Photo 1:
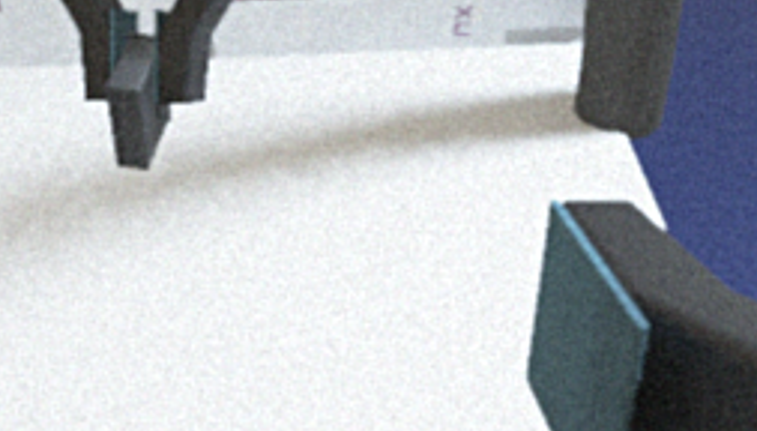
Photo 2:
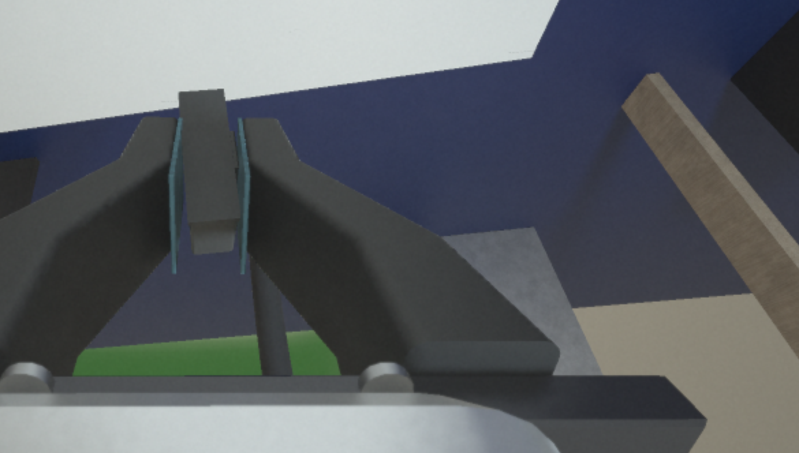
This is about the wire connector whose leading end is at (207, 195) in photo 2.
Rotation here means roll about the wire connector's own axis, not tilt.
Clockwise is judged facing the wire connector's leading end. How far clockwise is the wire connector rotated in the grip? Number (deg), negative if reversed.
6
